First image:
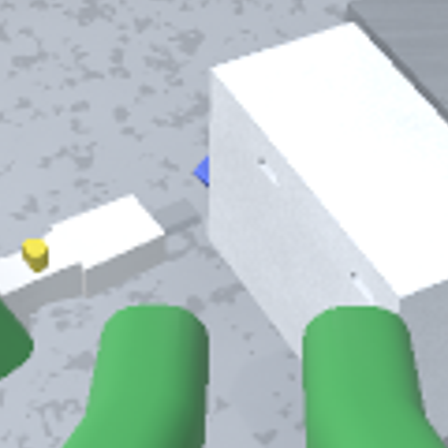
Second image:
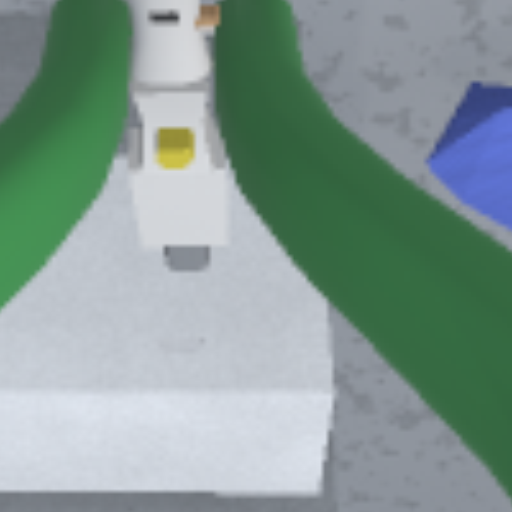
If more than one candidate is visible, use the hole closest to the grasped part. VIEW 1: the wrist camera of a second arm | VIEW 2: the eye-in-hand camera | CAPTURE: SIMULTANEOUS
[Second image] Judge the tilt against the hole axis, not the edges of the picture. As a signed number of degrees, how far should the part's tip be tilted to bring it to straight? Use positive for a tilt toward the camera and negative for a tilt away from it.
-2°

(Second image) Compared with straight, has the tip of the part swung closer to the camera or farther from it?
closer

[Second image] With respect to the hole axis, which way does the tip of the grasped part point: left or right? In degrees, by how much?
4° right

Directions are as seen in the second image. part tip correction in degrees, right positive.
-4

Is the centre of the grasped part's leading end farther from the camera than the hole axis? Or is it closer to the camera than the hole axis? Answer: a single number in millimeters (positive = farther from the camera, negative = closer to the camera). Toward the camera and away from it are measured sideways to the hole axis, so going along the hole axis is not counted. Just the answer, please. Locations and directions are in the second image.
+3

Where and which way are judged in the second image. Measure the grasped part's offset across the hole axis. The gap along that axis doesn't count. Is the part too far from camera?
Yes

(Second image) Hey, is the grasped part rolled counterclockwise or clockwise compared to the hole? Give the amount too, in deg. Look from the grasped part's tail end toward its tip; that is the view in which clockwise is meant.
Hard to tell from this view: probably between 25° clockwise and 7° counterclockwise. A closer look or another angle would help.
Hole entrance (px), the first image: [268, 171]
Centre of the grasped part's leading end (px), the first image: [192, 208]
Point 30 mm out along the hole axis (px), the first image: [79, 237]
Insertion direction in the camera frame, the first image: [0.88, -0.33, 0.34]
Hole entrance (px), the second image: [180, 345]
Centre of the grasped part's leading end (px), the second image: [188, 266]
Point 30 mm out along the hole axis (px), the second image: [182, 187]
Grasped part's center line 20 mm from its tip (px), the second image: [177, 149]
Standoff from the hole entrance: 12 mm
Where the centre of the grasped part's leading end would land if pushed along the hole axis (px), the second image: [187, 323]
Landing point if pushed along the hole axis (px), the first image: [264, 183]
